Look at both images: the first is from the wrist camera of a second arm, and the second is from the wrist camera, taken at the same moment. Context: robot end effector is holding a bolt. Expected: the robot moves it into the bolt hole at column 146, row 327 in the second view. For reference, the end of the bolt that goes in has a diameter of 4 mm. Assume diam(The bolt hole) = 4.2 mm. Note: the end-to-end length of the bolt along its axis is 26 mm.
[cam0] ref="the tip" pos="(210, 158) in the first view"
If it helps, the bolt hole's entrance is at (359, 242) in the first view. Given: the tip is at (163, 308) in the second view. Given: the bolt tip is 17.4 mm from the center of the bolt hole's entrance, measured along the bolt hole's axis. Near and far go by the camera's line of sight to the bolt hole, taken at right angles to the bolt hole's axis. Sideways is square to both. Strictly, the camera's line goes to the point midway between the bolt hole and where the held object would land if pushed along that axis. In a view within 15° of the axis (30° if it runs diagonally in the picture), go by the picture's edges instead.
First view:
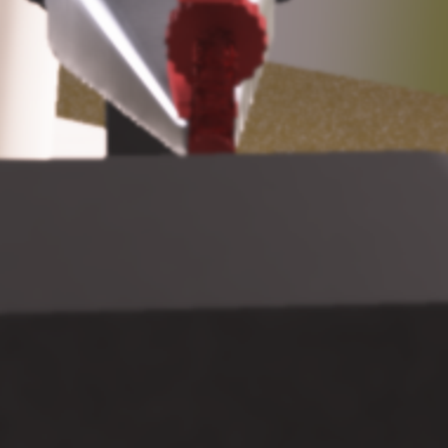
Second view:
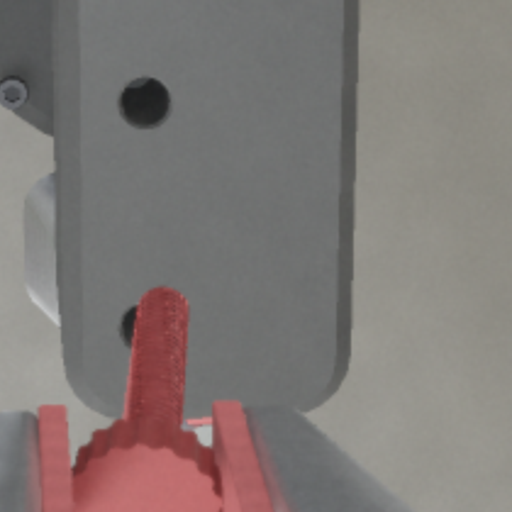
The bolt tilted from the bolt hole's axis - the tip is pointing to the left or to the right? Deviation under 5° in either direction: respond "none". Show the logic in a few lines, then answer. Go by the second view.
Tip at (163, 308)
20 mm back along its center line: (149, 457)
If it were straight, that would be at (192, 415)
The difference has a component of 52.6 px to the left
At about 15.69 px/mm, that's 52.6 / 15.69 = 3.4 mm
Its back end leans asin(3.4 / 20) = 10° that way, so its tip points to the right
Answer: Right

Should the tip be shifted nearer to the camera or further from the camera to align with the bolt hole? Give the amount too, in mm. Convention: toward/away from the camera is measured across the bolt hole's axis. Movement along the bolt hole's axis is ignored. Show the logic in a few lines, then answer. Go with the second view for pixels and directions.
The second view: tip at (163, 308), bolt hole at (146, 327)
The first view: tip at (210, 158), bolt hole at (359, 242)
Let g be the gap along the axis, d the offset away from the second view's camera, and s the offset to the right in the second view
s ≈ 1.7 mm
In the second view it looks -1.1 mm out along the axis: 0.36 g + 0.93 d - 0.02 s = -1.1
In the first view it looks 11.3 mm out along the axis: 0.44 g - 0.62 d - 0.65 s = 11.3
Solving: g = 17.2 mm, d = -7.8 mm
Answer: 7.8 mm further

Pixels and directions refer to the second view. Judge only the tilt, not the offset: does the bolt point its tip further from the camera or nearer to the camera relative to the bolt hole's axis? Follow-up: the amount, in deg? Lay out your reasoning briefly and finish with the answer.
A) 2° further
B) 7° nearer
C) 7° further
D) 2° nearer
Tip at (163, 308)
20 mm back along its center line: (149, 457)
If it were straight, that would be at (192, 415)
The difference has a component of 33.0 px further from the camera
At about 14.65 px/mm, that's 33.0 / 14.65 = 2.3 mm
Its back end leans asin(2.3 / 20) = 7° that way, so its tip points nearer to the camera
Answer: B

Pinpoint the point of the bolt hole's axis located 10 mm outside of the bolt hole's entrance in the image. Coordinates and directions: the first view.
(329, 190)

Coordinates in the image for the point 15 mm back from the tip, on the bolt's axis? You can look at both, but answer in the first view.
(214, 79)

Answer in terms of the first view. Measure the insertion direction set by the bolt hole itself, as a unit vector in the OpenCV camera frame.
[0.04, 0.25, -0.97]

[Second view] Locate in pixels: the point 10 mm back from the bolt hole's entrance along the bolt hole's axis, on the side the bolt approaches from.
(156, 370)

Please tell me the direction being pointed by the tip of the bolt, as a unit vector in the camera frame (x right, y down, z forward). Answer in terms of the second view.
[0.11, -0.34, 0.93]

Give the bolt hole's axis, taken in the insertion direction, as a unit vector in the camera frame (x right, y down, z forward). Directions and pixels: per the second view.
[-0.02, -0.20, 0.98]

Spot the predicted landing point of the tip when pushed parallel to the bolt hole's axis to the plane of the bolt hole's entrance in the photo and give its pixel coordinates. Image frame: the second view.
(144, 240)

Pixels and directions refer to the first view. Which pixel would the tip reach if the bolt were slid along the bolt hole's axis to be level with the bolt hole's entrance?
(244, 243)
